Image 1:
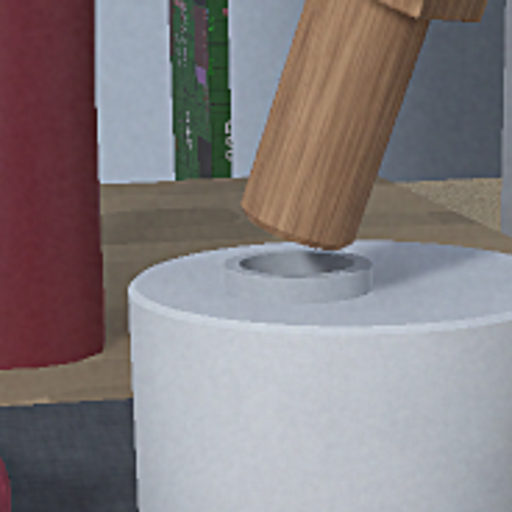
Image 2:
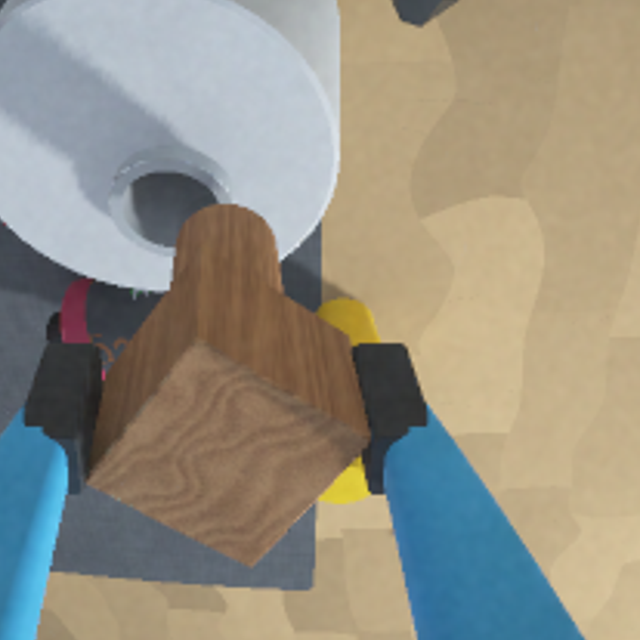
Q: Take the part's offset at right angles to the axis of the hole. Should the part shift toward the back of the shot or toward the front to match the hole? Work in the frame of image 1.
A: Toward the back

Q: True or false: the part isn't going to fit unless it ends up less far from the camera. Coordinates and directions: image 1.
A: False

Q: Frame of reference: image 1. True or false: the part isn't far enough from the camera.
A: True

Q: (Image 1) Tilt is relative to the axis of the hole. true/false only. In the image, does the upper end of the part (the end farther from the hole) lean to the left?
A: false

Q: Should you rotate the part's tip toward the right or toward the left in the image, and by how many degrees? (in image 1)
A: Toward the right, 19°

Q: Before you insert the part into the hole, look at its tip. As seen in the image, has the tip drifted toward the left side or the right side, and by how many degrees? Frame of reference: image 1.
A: The left side, 19 degrees

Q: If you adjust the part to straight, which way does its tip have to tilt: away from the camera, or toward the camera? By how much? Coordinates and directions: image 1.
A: Toward the camera, 3 degrees

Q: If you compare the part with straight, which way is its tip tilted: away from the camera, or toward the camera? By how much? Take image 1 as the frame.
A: Away from the camera, 3 degrees

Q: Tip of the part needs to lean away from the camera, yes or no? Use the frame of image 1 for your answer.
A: No
